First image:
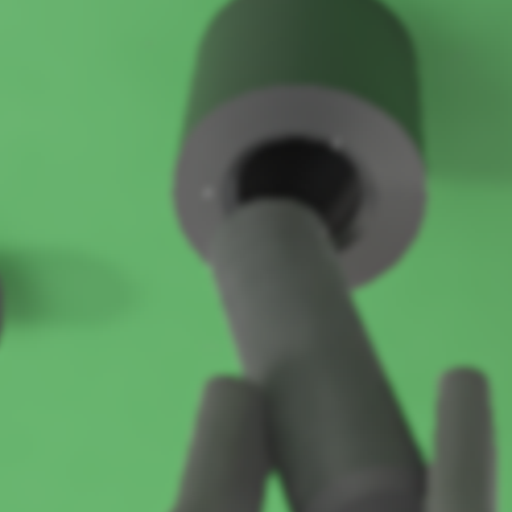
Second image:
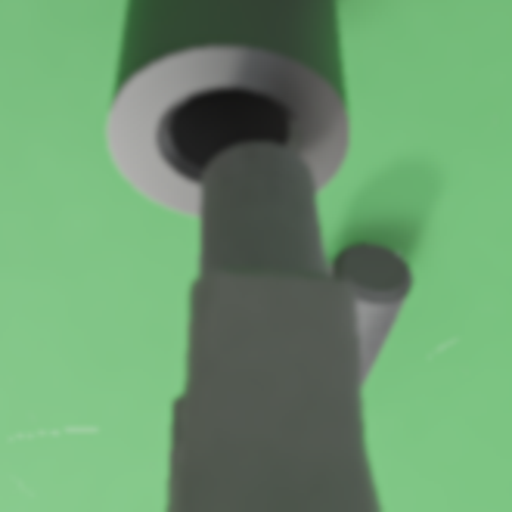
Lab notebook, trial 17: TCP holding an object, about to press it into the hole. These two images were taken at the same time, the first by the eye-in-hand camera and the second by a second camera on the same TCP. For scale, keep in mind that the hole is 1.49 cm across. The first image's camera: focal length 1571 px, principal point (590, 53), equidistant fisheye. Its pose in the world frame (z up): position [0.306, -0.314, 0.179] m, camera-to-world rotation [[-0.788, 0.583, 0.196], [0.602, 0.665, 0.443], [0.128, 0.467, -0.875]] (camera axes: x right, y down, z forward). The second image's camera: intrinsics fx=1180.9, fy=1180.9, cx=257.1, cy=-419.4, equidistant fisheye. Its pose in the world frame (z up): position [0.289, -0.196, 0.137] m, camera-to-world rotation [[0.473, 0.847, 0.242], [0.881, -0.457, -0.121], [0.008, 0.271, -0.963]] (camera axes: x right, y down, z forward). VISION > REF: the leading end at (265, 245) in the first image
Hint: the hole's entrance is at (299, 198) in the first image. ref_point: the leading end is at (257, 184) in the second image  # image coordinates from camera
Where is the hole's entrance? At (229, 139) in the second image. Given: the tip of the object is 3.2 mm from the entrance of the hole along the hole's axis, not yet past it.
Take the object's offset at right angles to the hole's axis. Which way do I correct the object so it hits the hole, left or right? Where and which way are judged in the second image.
left
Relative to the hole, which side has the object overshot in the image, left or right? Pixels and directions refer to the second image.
Right
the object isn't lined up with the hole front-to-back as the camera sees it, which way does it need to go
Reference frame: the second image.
forward, toward the camera
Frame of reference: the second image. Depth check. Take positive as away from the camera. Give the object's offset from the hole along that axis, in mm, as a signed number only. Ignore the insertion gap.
+4.7
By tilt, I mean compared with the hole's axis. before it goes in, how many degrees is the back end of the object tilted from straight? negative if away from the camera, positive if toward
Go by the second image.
+14°
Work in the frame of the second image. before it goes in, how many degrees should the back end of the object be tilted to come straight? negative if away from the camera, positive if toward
-14°
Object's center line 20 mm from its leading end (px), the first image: (303, 347)
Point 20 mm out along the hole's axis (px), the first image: (293, 303)
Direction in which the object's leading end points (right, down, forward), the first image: [-0.36, -0.42, 0.83]
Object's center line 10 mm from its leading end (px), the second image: (260, 228)
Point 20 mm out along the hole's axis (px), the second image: (227, 260)
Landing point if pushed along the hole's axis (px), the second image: (257, 167)
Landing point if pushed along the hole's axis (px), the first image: (266, 229)
